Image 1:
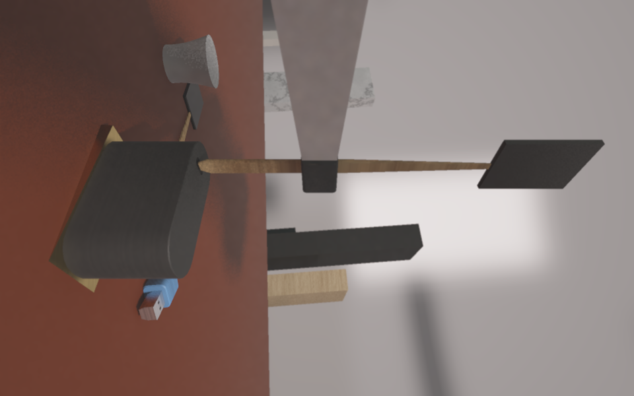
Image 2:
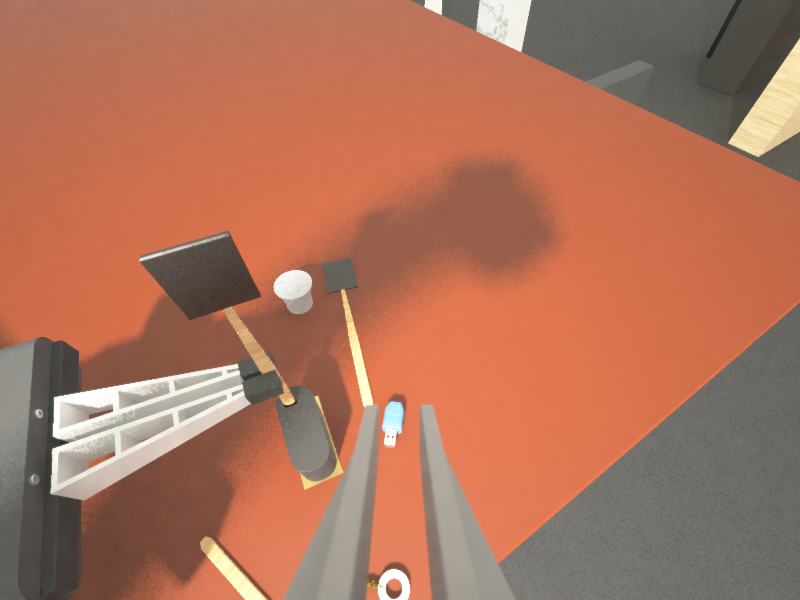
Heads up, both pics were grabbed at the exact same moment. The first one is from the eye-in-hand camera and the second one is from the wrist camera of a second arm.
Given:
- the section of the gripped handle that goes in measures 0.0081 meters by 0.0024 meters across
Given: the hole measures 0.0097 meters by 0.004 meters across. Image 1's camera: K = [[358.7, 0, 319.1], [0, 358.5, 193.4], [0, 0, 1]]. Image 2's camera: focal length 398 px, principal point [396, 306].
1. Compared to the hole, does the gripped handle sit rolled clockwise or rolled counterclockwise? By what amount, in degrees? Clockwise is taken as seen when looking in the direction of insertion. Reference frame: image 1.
0°
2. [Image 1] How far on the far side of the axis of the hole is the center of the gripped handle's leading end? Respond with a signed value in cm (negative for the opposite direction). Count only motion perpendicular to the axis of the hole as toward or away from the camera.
0.00
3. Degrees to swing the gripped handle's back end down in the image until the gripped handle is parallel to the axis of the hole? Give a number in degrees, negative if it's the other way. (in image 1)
0
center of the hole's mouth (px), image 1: [199, 166]
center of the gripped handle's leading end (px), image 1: [200, 166]
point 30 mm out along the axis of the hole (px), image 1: [269, 166]
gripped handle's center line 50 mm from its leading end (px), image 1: [316, 166]
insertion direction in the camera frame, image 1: [-1.00, 0.00, 0.00]
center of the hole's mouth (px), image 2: [290, 403]
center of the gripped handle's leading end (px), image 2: [290, 403]
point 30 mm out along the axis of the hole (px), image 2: [280, 387]
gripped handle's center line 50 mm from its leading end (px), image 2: [271, 374]
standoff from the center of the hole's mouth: 0.01 cm
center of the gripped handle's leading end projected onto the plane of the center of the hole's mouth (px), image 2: [290, 403]
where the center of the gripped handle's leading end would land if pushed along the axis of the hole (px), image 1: [199, 166]
